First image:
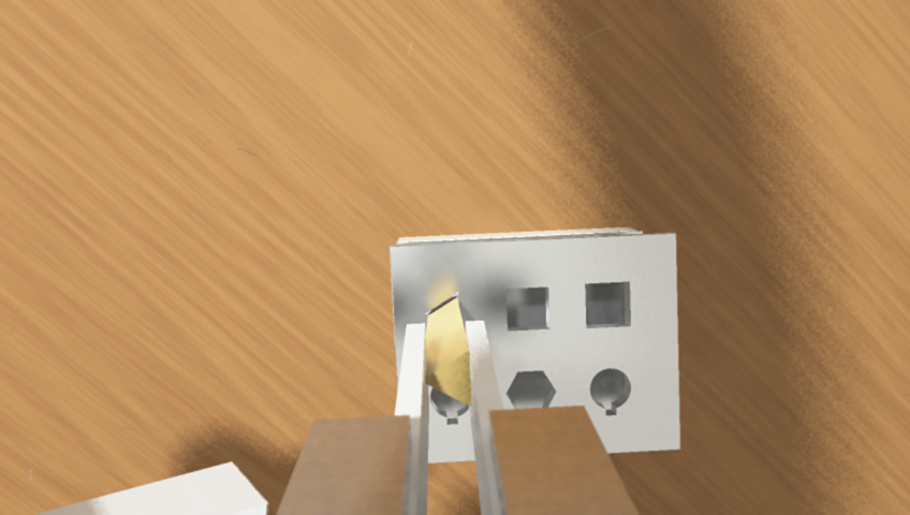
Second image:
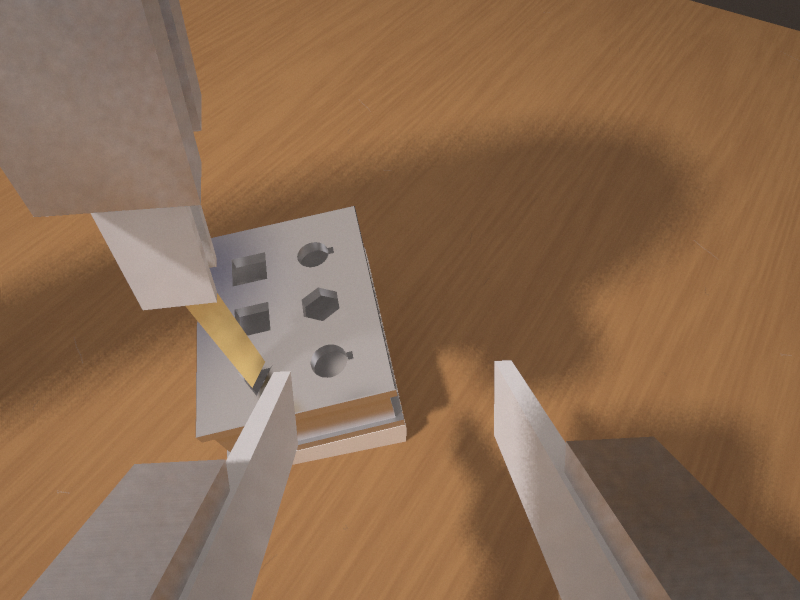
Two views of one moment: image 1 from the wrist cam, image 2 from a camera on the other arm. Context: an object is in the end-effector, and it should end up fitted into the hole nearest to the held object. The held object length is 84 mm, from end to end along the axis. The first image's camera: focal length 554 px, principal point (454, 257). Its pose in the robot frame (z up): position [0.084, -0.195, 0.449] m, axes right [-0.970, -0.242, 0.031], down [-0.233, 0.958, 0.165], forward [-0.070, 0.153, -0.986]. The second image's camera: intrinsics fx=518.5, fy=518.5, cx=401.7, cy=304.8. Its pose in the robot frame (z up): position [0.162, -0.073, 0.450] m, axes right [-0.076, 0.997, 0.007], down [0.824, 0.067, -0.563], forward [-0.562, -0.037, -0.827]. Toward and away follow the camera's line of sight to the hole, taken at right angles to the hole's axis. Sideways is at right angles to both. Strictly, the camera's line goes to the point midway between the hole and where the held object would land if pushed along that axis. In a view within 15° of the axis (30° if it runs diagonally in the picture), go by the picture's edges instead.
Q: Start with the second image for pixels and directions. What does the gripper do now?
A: It's lined up and straight, so slide it straight in.
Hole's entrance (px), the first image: (447, 313)
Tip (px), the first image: (447, 315)
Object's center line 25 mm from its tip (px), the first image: (448, 327)
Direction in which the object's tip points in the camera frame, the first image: [-0.03, -0.06, 1.00]
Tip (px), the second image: (251, 372)
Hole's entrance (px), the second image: (255, 378)
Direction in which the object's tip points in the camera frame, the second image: [0.10, 0.54, 0.83]
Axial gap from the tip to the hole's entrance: 5.3 mm
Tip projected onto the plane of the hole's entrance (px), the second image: (255, 377)
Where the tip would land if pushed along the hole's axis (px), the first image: (447, 312)

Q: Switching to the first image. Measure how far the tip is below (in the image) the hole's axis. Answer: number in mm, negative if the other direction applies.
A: -0.1
